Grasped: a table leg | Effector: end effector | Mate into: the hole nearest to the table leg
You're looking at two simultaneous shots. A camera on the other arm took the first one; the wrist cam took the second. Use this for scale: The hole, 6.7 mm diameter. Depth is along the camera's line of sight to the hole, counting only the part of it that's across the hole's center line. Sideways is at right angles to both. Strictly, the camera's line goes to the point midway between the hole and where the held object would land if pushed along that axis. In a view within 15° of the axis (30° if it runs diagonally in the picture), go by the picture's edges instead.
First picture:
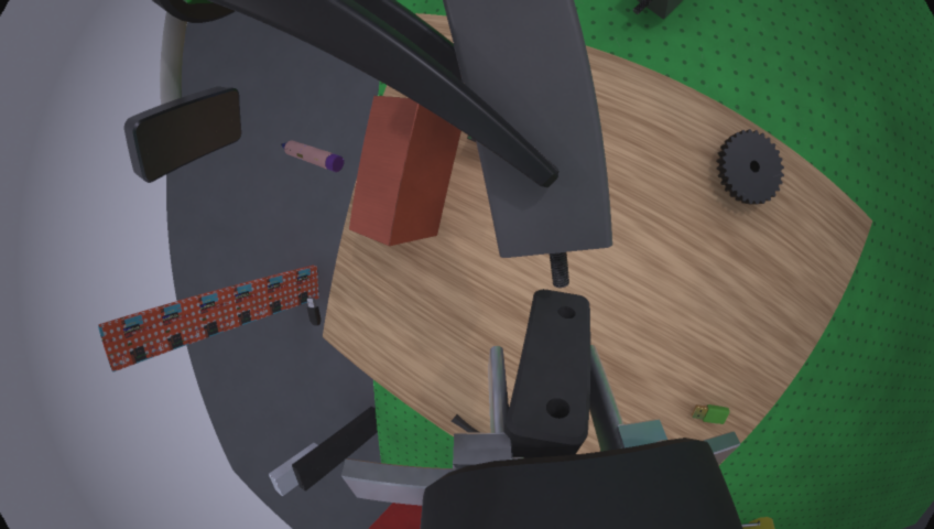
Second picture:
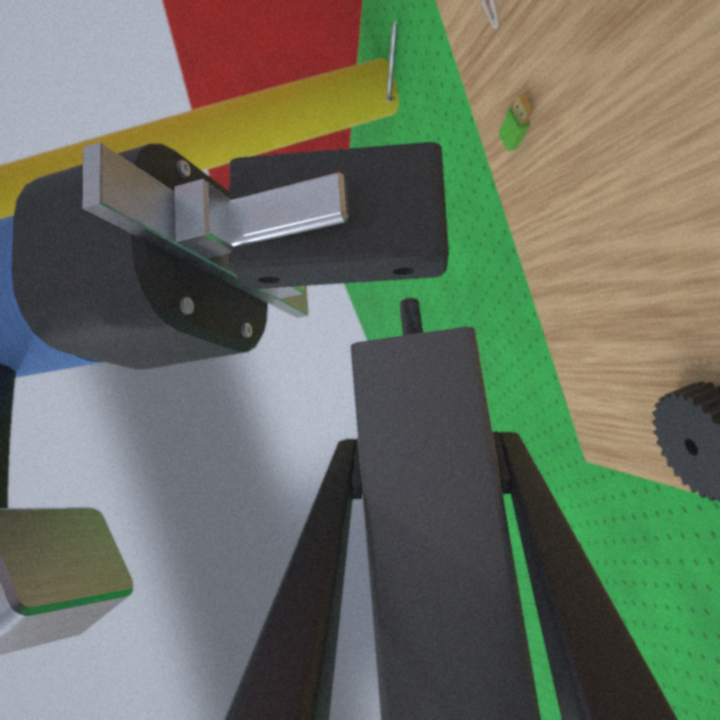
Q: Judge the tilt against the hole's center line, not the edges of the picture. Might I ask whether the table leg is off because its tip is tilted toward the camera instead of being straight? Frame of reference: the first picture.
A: Yes

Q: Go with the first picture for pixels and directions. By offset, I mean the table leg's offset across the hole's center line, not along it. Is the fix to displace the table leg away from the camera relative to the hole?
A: No

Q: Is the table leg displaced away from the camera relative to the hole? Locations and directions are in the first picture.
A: Yes

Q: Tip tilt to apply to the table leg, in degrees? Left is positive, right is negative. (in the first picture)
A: +15.8°

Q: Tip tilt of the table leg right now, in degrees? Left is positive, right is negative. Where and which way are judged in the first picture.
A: -15.8°

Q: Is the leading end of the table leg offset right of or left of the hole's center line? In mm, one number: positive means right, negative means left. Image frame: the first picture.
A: -4.3

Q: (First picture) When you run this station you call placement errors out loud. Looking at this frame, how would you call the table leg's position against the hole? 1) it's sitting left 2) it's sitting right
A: 1
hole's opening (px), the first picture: x=566, y=312
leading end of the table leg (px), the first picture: x=561, y=283
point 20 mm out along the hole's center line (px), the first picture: x=578, y=265
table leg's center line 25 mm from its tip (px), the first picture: x=553, y=214
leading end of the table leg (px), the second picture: x=409, y=302
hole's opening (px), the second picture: x=403, y=271
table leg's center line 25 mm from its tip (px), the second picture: x=418, y=380
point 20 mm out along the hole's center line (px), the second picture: x=406, y=336
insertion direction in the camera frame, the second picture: [-0.04, -0.98, 0.20]
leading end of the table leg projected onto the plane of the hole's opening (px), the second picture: x=407, y=266
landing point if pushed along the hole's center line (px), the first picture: x=555, y=308

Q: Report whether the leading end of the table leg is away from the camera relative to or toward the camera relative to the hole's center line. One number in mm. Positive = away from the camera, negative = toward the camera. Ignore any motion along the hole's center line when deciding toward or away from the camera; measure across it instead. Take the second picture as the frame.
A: -4.2
